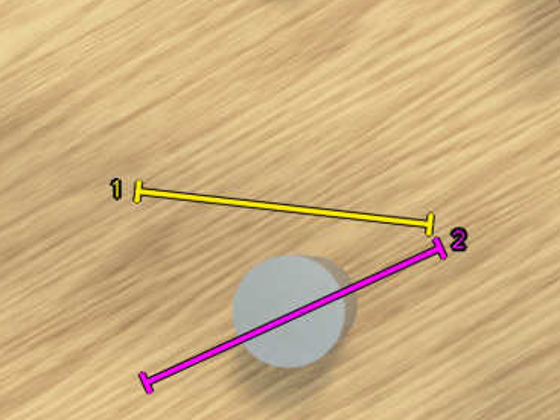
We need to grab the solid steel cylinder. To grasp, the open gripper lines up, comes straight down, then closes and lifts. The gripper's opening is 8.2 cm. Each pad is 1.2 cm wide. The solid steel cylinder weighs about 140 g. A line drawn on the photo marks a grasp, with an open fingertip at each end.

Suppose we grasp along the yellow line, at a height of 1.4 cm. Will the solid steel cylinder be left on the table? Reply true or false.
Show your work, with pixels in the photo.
Open fingertips: (138, 191) and (429, 224)
Way in: clear.
Between the pads: nothing. They close 0.7 cm to the side of it.
Answer: true
